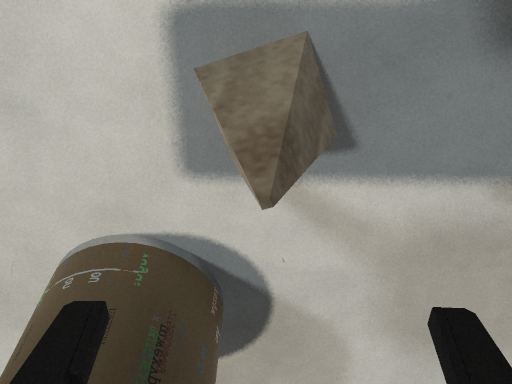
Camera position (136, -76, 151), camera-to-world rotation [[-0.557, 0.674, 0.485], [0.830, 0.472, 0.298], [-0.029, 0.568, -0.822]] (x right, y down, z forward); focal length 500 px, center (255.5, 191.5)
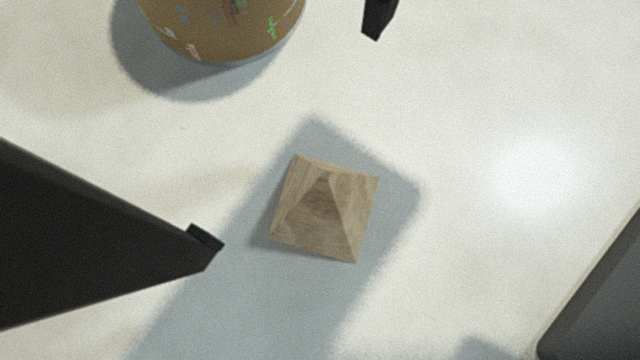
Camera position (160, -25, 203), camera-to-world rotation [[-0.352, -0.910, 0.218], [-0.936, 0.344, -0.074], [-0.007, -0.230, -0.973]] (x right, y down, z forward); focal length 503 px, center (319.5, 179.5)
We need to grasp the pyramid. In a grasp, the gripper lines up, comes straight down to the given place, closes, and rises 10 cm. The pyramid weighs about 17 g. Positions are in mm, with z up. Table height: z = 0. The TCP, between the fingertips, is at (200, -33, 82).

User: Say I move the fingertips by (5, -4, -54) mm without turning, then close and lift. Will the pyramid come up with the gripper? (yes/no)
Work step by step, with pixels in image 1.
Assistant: Open fingertips: (140, 173) and (361, 176)
Their height above the table: 28 mm
Way in: clear.
The fingers overlap it by 12 mm from their tips.
They meet a corner or a slope.
That's too steep for friction to hold.
Answer: no

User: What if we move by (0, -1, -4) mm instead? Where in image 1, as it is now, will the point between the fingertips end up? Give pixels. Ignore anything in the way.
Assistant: (265, 295)

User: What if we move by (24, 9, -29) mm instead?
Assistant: (247, 293)

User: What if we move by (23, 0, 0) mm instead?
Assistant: (210, 367)

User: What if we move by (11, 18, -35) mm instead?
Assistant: (299, 264)
